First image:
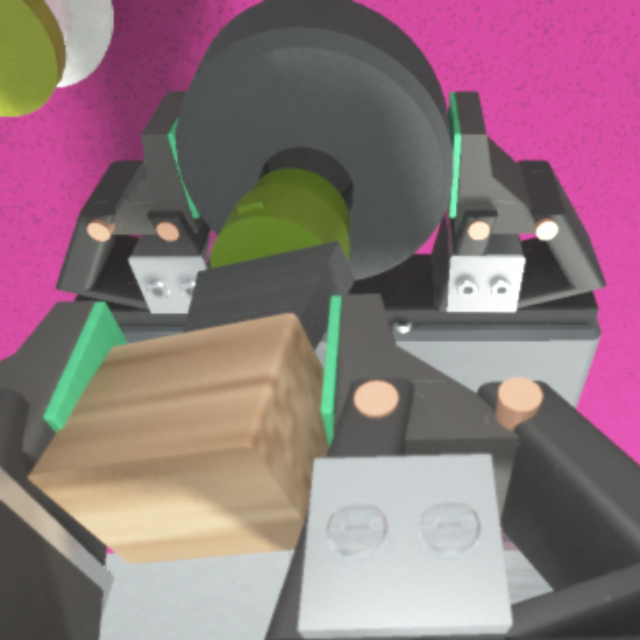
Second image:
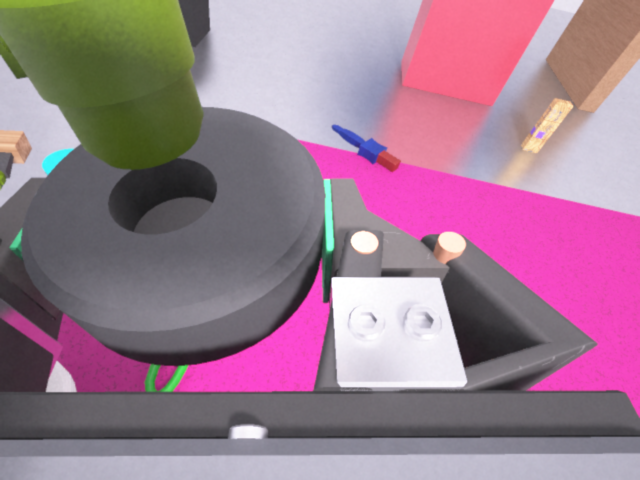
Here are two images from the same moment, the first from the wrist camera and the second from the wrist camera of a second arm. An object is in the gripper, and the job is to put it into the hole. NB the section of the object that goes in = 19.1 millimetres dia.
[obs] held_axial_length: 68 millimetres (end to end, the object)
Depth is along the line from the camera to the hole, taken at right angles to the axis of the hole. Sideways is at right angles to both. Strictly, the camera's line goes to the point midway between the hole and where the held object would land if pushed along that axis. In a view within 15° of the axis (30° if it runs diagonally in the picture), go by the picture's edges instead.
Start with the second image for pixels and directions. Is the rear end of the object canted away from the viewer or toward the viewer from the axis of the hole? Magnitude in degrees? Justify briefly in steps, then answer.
If it were straight, the object would be seen about 55° from end-on
It's seen about 63° from end-on
Its rear end leans 63 - 55 = 8° away from the viewer, so its tip points toward the viewer
Answer: Away, 8°

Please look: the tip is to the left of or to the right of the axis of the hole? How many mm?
Right, 1.5 mm
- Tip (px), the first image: x=302, y=209
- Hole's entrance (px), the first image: x=306, y=191
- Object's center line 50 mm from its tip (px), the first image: x=227, y=396
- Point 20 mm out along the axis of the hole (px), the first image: x=297, y=253
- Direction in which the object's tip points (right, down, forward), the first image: [0.07, -0.71, 0.70]
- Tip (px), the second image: x=151, y=140
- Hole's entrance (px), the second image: x=163, y=192
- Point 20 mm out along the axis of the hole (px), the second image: x=120, y=93
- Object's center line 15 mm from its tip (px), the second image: x=107, y=44
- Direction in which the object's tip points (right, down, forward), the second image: [0.07, 0.67, 0.74]
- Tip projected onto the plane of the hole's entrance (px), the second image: x=169, y=183
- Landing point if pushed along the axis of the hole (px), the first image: x=307, y=180

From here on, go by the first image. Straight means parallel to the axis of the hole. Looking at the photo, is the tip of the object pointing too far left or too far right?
It's pointing too far right.

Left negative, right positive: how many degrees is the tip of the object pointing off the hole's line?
7°
